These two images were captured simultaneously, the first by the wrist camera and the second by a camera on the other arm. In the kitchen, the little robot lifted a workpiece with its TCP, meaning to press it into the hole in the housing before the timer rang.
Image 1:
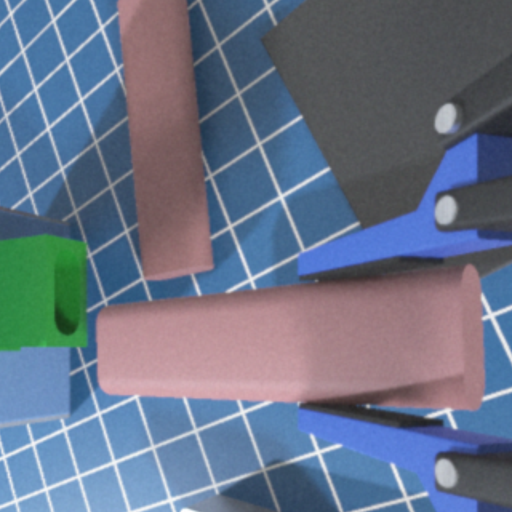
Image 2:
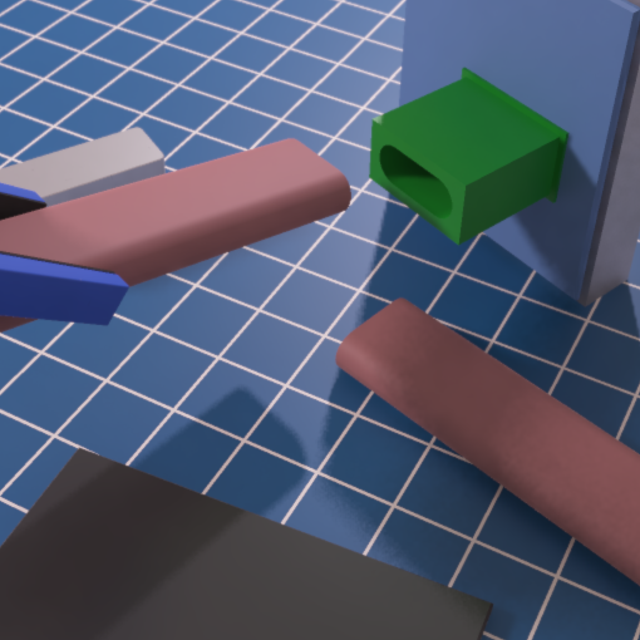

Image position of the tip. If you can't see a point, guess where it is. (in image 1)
(112, 349)
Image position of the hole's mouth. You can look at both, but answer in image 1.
(67, 292)
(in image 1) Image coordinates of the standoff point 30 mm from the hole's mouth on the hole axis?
(134, 288)
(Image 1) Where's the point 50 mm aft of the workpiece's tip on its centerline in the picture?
(228, 345)
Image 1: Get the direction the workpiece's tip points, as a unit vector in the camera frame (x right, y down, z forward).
[-0.71, 0.03, 0.70]
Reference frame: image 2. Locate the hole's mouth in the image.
(414, 181)
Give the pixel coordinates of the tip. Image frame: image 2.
(315, 174)
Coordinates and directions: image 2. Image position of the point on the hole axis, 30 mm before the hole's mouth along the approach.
(331, 223)
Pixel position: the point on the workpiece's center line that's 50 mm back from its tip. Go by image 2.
(166, 222)
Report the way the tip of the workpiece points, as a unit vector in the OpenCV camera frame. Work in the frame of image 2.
[0.70, -0.27, 0.67]
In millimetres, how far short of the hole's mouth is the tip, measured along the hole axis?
20 mm
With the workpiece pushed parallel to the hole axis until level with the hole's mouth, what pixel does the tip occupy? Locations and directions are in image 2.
(368, 150)
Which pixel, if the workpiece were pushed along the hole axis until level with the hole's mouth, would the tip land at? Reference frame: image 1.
(69, 349)
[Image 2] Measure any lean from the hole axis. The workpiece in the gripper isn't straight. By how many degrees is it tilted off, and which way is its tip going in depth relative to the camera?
9°, tip away from the camera
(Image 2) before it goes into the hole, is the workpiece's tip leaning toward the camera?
no
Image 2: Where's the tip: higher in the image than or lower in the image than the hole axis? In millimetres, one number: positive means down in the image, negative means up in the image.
-14
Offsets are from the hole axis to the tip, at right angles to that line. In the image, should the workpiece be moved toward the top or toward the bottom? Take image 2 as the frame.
Bottom
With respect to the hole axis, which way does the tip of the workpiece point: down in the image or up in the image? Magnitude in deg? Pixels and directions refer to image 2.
down, 6°
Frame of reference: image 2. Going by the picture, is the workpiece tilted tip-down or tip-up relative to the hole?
tip-down
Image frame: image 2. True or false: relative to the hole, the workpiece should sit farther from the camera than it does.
False
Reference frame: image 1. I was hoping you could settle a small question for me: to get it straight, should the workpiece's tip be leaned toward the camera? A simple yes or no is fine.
Yes
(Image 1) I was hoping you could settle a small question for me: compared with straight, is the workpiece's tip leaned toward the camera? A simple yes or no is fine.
No
